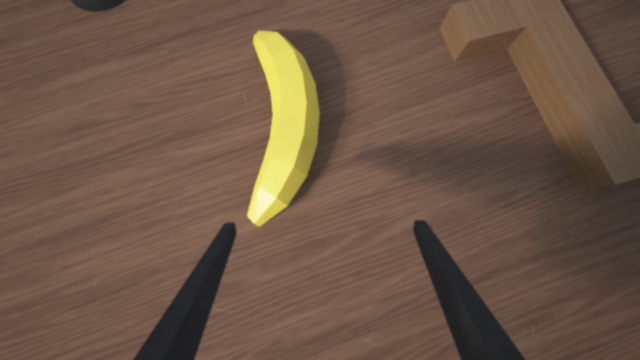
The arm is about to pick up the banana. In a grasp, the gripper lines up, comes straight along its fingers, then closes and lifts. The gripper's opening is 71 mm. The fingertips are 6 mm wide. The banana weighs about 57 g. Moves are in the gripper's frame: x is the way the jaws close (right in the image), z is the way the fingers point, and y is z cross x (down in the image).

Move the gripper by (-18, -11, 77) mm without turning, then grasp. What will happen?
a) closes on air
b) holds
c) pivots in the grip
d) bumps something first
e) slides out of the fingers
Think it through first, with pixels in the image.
Open fingertips: (238, 132) and (351, 130)
Their height above the table: 12 mm
Way in: clear.
The fingers overlap it by 21 mm from their tips.
Width at the pads: 29 mm
Once gripped, the pads press on it about 10° from head-on.
Weight: about 57 g
Center of mass: (286, 114)
The pads can hold that.
Answer: b
